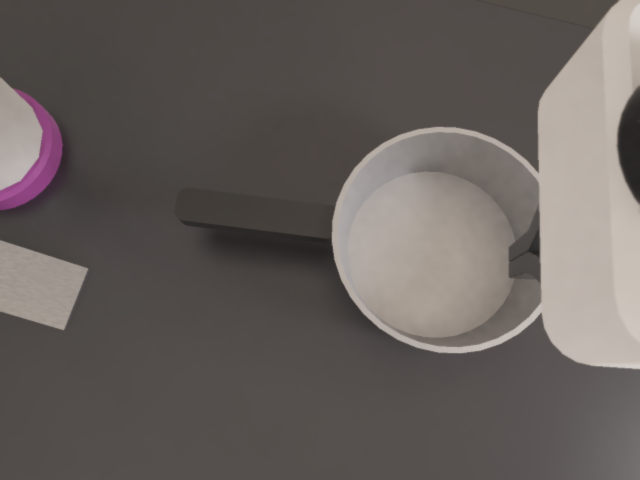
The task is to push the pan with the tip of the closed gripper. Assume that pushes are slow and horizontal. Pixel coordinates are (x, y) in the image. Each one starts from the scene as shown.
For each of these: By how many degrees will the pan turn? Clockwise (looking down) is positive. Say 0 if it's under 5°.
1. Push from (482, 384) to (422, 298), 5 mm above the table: 11
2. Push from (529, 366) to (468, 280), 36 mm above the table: 0
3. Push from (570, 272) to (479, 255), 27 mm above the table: 0
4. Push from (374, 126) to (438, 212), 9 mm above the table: 18
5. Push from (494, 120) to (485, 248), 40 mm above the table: 30
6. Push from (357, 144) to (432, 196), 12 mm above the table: 20
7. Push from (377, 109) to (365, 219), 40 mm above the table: -28
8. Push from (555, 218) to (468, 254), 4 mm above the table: 17
